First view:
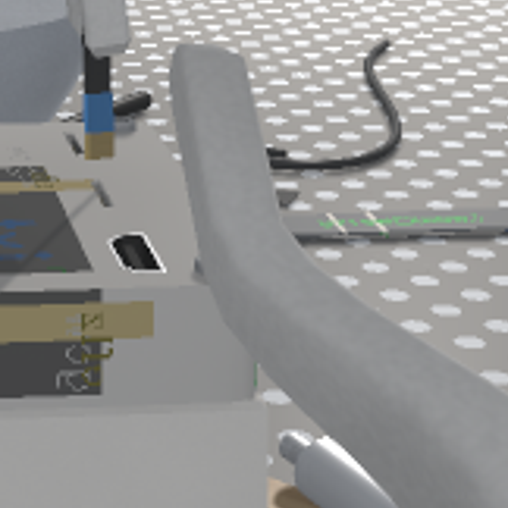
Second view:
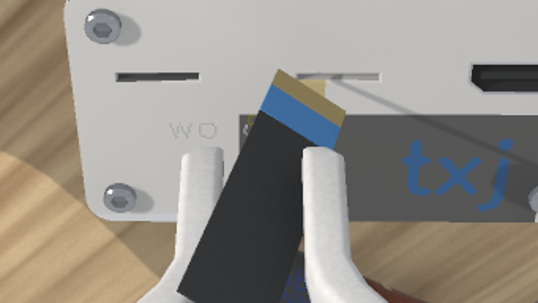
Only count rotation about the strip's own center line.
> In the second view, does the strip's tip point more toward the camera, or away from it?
Away

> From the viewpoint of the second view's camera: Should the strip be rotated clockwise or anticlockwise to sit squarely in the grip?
Anticlockwise

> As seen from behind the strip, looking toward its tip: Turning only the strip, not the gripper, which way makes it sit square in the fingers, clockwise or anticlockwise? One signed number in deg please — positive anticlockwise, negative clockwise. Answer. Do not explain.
+29

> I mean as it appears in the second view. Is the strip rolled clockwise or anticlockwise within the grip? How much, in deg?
Clockwise, 29 deg
